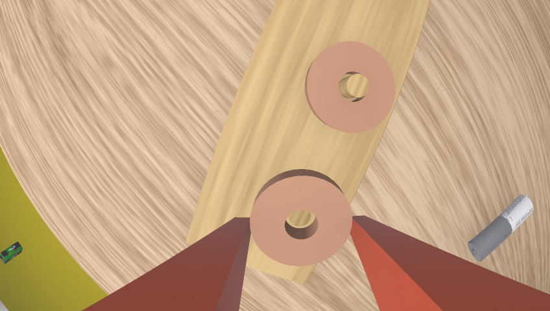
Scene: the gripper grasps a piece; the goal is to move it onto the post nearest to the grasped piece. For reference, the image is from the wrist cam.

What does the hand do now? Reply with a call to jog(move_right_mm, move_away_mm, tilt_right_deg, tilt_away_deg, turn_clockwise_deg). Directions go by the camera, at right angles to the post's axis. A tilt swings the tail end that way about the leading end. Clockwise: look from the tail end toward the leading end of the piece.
jog(-0.4, 2.0, 2, 0, 0)
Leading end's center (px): (300, 214)
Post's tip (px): (299, 216)
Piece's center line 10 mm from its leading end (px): (301, 224)
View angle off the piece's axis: 26°
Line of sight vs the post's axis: 26°
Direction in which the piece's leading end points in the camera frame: [0.03, -0.21, 0.98]
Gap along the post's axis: 0.002 m
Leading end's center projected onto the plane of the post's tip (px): (299, 213)
